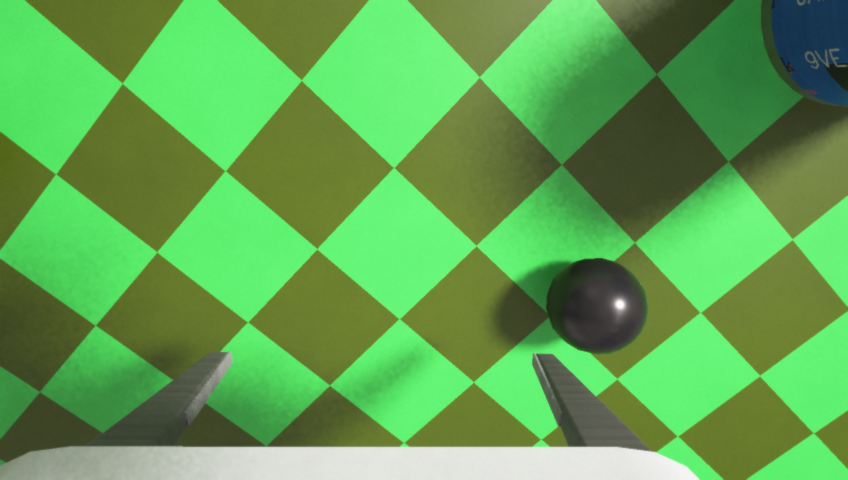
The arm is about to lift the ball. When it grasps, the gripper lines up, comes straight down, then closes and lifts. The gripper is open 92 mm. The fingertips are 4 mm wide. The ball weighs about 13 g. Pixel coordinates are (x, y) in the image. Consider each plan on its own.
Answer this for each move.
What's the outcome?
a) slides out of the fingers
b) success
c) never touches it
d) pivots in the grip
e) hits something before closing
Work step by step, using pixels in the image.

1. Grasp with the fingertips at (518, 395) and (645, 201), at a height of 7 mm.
Way in: clear.
The fingers overlap it by 28 mm from their tips.
Width at the pads: 34 mm
Once gripped, the pads press on it head-on.
Weight: about 13 g
Center of mass: (595, 305), 0 mm horizontally from the middle of where it's gripped
The pads can hold that.
Answer: b

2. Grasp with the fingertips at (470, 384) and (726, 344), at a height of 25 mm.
Way in: clear.
Between the pads: nothing. They close 2 mm to the side of it.
Answer: c

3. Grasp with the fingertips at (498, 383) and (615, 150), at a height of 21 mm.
Way in: clear.
Between the pads: nothing. They close 3 mm to the side of it.
Answer: c
